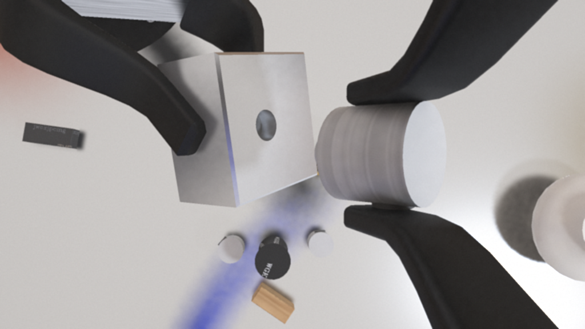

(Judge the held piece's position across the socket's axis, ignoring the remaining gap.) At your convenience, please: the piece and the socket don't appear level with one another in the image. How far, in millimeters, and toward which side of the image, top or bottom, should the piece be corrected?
Toward the top, 7.8 mm

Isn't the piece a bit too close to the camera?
Yes

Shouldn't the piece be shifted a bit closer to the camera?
No

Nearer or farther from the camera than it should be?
nearer

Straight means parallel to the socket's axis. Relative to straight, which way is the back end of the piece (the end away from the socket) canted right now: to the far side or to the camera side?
Camera side

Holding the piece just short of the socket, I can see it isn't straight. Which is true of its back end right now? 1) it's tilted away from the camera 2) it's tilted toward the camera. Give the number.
2

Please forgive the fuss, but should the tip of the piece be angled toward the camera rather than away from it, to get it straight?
Yes
